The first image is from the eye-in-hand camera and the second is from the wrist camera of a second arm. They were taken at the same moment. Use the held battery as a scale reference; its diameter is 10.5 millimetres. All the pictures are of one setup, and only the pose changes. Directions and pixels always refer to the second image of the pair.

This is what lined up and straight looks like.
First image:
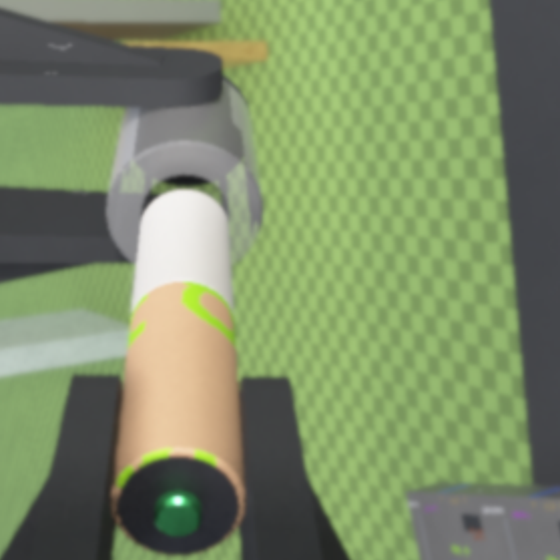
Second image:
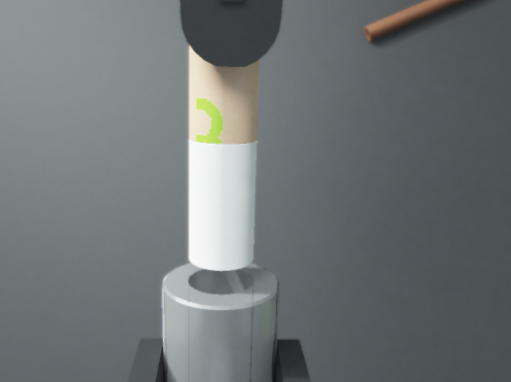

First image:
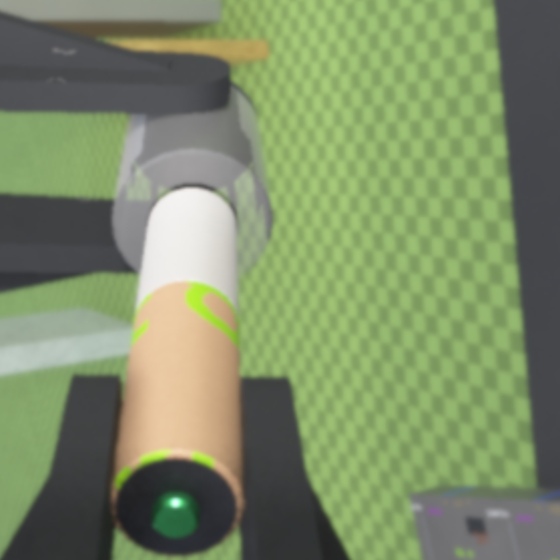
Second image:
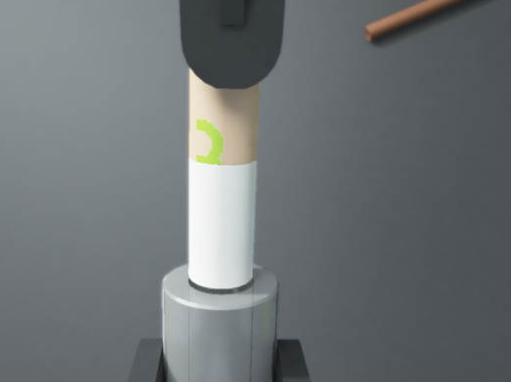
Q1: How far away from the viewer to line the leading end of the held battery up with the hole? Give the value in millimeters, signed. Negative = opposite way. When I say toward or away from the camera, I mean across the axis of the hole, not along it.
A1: 0.1
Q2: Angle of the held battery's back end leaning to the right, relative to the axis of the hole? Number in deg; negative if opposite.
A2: 0
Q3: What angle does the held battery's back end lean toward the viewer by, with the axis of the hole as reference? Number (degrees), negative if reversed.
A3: 1
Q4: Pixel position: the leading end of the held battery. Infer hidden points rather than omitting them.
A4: (220, 276)
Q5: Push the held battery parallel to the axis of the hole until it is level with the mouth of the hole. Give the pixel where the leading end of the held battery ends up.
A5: (220, 280)
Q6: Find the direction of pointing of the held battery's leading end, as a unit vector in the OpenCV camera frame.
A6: [-0.03, 0.97, 0.24]

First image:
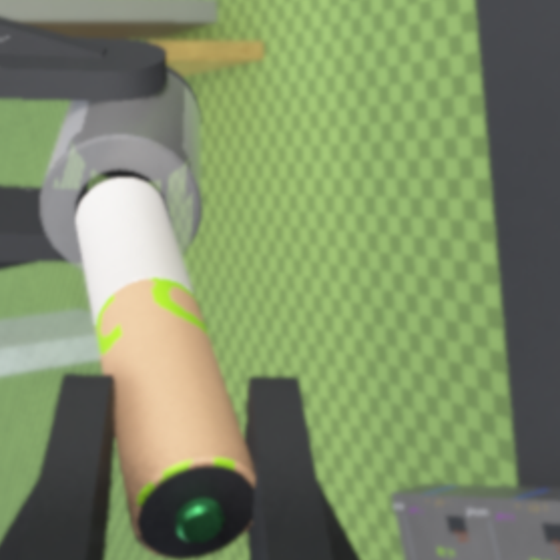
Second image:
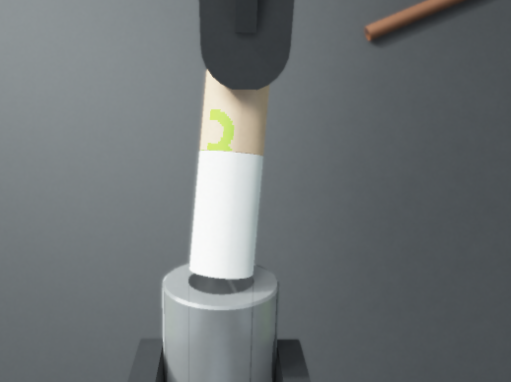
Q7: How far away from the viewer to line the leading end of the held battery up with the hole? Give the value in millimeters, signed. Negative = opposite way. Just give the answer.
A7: -0.1
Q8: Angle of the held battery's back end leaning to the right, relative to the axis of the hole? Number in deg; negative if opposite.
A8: 4
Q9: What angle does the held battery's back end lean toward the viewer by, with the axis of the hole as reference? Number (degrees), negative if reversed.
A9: -12
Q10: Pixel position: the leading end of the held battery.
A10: (221, 273)
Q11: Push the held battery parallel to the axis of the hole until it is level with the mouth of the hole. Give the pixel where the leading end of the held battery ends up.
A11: (221, 279)
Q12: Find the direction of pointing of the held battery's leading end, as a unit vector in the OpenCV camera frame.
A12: [-0.09, 1.00, 0.01]
